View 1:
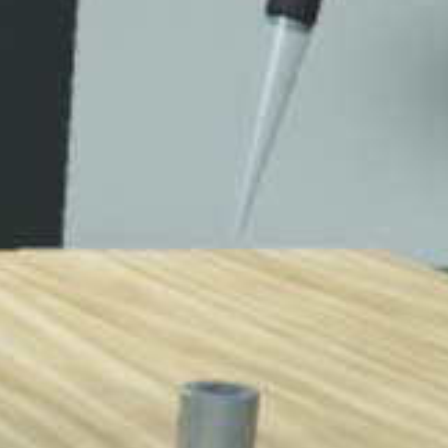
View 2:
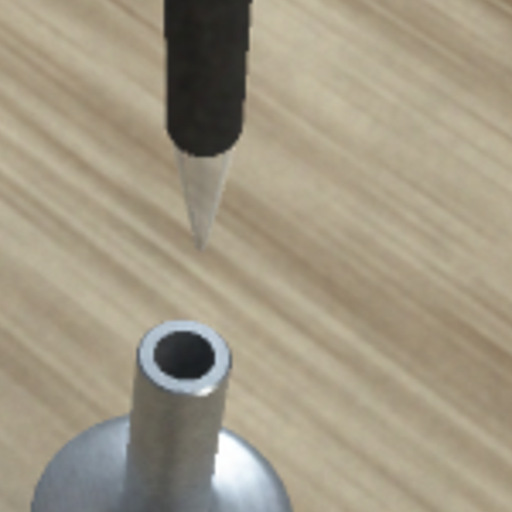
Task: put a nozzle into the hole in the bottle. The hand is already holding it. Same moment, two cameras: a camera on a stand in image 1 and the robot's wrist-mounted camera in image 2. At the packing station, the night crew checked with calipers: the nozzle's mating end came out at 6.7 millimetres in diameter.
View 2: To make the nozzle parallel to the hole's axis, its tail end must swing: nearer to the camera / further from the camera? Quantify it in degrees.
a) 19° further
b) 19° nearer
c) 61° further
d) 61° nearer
a

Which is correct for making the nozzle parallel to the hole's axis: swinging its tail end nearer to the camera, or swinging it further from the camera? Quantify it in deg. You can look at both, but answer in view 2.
further, 19°

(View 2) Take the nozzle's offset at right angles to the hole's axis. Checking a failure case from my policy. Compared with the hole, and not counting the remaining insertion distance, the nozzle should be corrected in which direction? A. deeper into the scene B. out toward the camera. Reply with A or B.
A

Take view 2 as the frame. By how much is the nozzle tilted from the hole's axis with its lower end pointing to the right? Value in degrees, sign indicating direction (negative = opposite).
2

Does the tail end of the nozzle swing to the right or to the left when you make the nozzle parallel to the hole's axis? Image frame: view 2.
right
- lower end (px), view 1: (234, 238)
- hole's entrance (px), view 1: (220, 388)
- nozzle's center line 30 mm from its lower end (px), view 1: (288, 24)
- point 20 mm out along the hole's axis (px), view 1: (232, 244)
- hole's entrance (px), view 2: (184, 355)
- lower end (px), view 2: (200, 244)
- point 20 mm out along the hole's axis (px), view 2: (199, 242)
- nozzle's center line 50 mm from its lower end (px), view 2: (207, 26)
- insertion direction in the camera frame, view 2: [-0.08, 0.69, 0.72]
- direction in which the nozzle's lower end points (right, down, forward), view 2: [0.00, 0.43, 0.90]
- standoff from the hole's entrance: 21 mm
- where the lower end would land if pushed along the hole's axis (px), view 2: (185, 361)
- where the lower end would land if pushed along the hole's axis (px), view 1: (221, 387)

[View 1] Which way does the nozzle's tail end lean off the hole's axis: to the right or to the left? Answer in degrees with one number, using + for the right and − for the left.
9

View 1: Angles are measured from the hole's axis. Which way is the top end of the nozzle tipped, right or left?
It's tipped right.
